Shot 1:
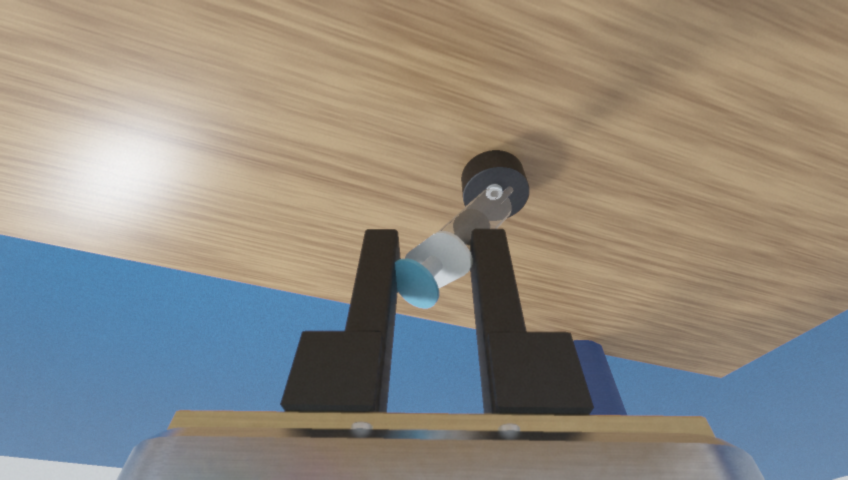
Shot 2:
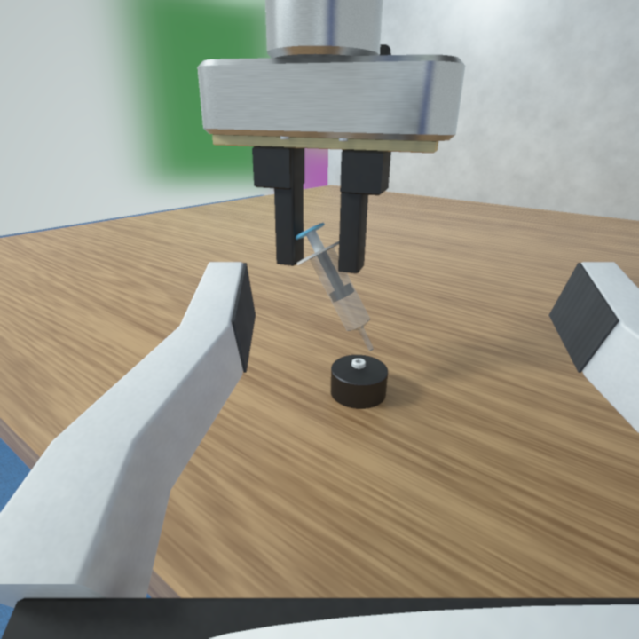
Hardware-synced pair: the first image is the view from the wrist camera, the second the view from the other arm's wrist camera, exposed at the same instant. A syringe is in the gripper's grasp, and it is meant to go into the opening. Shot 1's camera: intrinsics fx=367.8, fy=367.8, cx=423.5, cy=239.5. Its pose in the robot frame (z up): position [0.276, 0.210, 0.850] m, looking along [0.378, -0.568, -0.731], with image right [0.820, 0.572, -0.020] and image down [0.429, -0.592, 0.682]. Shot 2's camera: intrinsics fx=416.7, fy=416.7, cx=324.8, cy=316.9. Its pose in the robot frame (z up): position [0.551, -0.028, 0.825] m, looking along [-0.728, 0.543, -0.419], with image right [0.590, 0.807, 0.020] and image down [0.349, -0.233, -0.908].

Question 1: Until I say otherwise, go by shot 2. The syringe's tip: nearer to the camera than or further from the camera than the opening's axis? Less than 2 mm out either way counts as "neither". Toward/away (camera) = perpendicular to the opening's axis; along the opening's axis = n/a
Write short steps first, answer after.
Shot 2: tip at [371, 349], opening at [358, 361]
Shot 1: tip at [510, 189], opening at [494, 193]
Let g be the gap along the axis, d the offset away from shot 2's camera, and s the offset to the right in shot 2
s ≈ 7.9 mm
In shot 2 it looks 8.2 mm out along the axis: 0.86 g + 0.51 d - 0.01 s = 8.2
In shot 1 it looks -0.4 mm out along the axis: 0.6 g - 0.8 d + 0.06 s = -0.4
Solving: g = 6.2 mm, d = 5.8 mm
Final answer: further

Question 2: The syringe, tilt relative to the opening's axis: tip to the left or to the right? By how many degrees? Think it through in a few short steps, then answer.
Tip at [371, 349]
50 mm back along its center line: [336, 283]
If it were straight, that would be at [376, 278]
The difference has a component of 40.4 px to the left
At about 1.58 px/mm, that's 40.4 / 1.58 = 25.6 mm
Its tail end leans asin(25.6 / 50) = 31° that way, so its tip points to the right
Final answer: right, 31°

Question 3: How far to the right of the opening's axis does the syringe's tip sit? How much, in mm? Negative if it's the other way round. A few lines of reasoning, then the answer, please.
Tip at [371, 349], opening at [358, 361]
Gap along the axis ≈ 6.2 mm
Pushed straight in, it lands at [370, 357]
Its miss has a component of 11.9 px to the right
Scale that way ≈ 1.51 px/mm
Offset = 11.9 / 1.51 = 7.9 mm
Final answer: 7.9

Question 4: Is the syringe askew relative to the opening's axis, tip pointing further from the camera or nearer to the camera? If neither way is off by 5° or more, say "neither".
nearer
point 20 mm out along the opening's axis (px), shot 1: [499, 216]
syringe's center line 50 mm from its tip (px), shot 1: [463, 235]
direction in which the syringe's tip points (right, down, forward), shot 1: [0.56, -0.49, 0.67]
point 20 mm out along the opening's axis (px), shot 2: [360, 334]
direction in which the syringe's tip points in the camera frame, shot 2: [0.46, 0.88, 0.11]
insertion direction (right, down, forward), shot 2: [-0.02, 0.91, 0.42]
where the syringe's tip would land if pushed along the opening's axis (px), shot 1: [508, 182]

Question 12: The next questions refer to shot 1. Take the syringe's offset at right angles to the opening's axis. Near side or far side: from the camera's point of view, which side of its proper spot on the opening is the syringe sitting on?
Near side

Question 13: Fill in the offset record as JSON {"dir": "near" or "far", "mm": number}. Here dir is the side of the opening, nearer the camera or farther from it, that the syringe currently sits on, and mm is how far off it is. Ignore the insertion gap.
{"dir": "near", "mm": 4.8}

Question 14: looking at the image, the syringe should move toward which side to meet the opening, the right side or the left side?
the left side

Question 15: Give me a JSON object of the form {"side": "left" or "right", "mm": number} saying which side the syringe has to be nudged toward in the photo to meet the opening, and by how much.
{"side": "left", "mm": 8.5}
